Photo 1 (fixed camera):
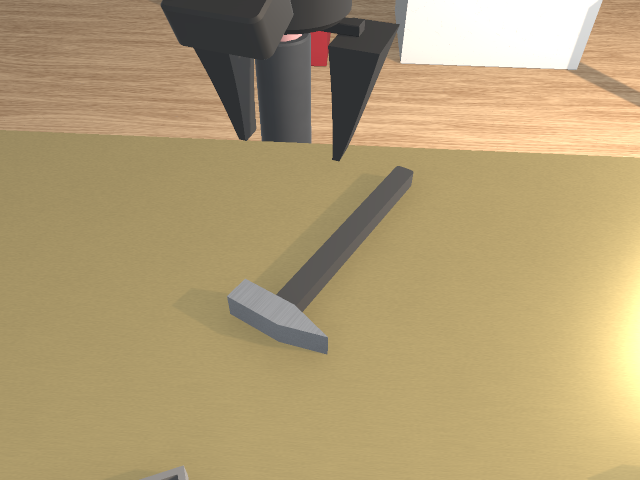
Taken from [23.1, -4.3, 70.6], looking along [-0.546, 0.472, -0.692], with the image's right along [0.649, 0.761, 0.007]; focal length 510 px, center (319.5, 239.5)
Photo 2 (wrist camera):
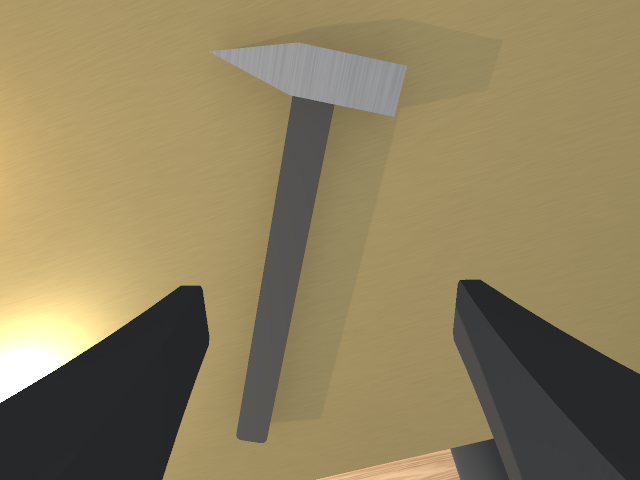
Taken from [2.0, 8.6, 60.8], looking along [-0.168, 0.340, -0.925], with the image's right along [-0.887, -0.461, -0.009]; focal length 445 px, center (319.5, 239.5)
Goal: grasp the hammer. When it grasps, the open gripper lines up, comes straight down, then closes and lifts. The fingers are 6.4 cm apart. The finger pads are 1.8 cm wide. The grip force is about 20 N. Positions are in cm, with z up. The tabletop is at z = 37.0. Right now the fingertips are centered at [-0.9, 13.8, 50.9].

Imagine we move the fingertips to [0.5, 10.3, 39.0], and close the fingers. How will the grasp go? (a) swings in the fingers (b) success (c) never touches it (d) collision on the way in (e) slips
e

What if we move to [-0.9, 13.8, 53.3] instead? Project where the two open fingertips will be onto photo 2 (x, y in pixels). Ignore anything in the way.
[177, 374] and [487, 369]

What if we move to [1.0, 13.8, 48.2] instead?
[170, 241] and [379, 237]

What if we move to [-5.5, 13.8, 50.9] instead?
[362, 380] and [596, 376]
